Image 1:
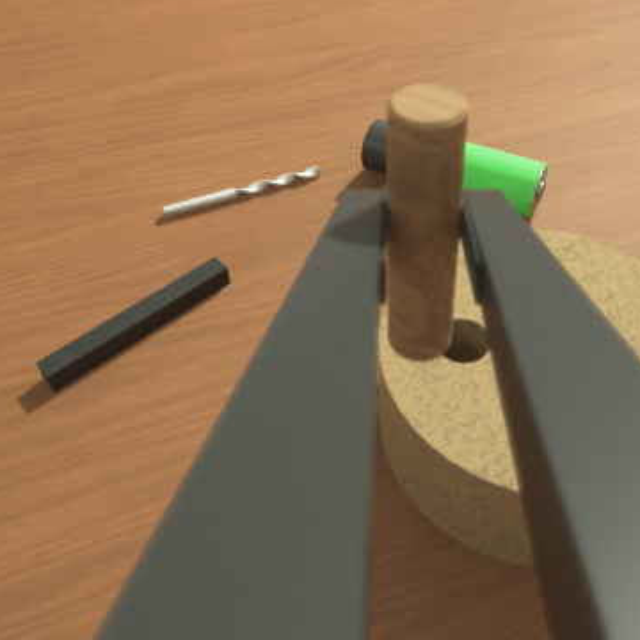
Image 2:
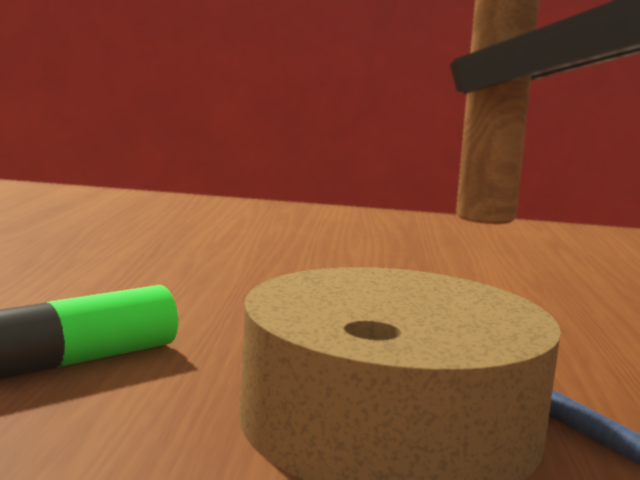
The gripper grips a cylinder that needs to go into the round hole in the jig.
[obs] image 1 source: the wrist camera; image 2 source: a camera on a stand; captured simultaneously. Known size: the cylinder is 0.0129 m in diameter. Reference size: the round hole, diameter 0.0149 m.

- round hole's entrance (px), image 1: (462,340)
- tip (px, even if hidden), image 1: (419,338)
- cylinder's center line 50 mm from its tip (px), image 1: (426,134)
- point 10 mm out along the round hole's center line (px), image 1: (464,315)
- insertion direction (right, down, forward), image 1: [0.00, 0.75, 0.66]
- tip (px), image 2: (485,219)
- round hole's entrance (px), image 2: (372,330)
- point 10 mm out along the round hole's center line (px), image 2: (375,293)
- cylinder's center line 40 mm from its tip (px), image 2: (503,31)
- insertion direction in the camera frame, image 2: [-0.06, 0.97, 0.23]
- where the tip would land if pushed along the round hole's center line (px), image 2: (468,370)
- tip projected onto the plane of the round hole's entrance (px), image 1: (415,436)
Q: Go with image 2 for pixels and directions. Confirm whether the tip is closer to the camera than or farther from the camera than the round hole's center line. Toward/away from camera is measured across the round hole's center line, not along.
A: closer
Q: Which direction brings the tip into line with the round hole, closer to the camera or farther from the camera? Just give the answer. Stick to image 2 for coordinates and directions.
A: farther
